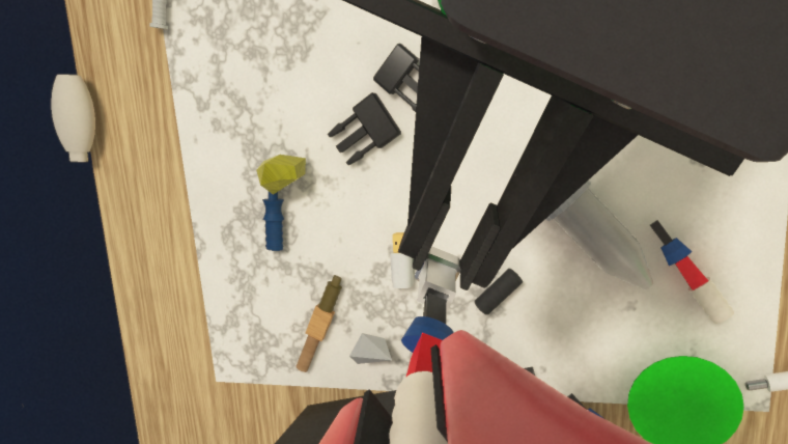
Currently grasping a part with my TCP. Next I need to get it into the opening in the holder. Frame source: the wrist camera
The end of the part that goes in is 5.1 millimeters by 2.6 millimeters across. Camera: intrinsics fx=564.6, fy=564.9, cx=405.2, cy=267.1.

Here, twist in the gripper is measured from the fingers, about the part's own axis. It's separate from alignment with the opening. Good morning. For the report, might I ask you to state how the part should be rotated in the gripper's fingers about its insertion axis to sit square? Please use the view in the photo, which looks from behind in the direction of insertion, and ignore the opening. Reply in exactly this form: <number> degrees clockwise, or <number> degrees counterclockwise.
32 degrees clockwise
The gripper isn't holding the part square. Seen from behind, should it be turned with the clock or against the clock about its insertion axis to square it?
It should be turned with the clock.
